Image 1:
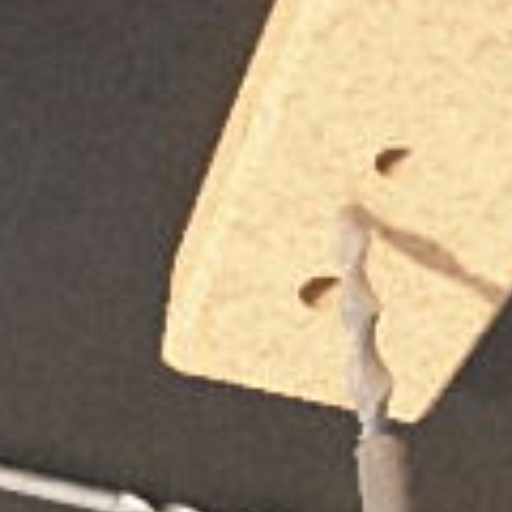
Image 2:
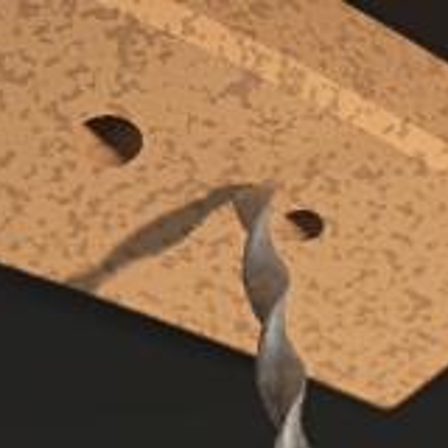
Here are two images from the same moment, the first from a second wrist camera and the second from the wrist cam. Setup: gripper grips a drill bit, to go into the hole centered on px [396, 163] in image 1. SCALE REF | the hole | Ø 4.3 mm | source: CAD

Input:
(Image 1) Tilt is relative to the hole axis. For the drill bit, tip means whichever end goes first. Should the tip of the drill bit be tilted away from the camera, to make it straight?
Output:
No
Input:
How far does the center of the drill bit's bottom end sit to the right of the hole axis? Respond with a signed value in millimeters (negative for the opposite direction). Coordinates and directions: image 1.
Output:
-4.8
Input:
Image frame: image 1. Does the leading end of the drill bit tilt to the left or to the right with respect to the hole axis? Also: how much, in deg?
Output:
left, 4.8°
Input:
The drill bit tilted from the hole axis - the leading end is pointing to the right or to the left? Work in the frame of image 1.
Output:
left
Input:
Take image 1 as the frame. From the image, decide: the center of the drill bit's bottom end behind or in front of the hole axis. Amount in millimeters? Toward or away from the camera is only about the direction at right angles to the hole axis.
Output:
behind, 5.5 mm
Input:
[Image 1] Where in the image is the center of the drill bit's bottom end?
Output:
(349, 216)
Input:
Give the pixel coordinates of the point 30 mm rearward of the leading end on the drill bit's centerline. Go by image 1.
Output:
(378, 433)
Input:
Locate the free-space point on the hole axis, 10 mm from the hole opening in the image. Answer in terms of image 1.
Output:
(399, 233)
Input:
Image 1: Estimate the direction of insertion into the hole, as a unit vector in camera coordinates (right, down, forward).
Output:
[-0.04, -0.82, 0.56]
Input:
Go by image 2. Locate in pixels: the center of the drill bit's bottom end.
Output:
(253, 193)
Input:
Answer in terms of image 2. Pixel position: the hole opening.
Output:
(301, 226)
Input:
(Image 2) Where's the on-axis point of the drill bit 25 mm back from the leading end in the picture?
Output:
(290, 430)
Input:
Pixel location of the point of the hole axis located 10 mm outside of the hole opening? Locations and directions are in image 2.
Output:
(305, 303)
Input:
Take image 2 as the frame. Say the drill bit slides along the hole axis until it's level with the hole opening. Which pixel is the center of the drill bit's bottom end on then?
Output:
(253, 181)
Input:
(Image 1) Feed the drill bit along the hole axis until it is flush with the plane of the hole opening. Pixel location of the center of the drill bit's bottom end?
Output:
(349, 205)
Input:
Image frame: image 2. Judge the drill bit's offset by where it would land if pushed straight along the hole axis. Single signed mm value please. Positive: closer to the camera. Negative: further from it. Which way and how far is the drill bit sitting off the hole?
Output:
6.0
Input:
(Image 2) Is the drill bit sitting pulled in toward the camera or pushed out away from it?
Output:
Pulled in toward the camera, 6.0 mm.
